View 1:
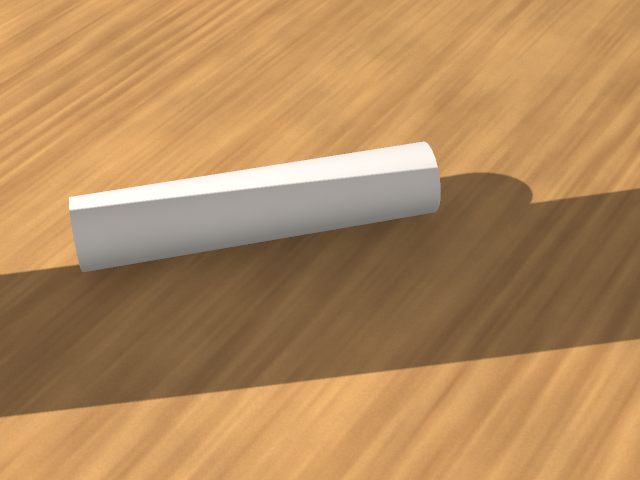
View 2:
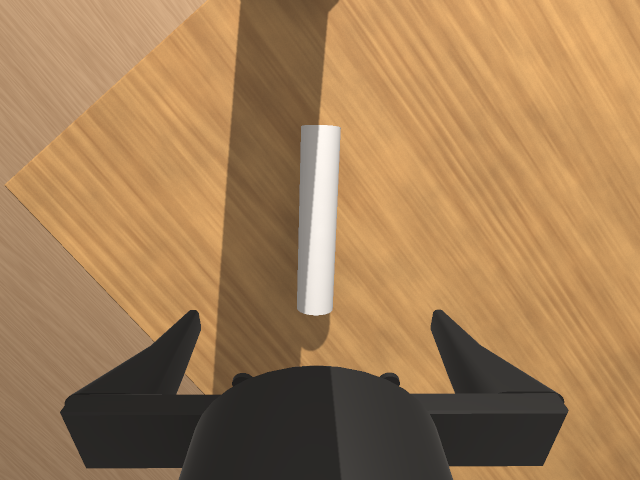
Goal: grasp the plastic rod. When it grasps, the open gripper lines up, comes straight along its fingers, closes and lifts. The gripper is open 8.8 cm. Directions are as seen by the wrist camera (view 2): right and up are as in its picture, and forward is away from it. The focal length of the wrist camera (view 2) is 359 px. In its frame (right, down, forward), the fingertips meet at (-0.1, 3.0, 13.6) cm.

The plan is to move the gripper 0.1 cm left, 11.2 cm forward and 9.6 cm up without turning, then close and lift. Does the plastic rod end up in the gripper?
No.

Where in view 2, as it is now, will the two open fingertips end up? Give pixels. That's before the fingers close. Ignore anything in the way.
(253, 144) and (380, 144)

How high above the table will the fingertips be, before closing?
2.9 cm
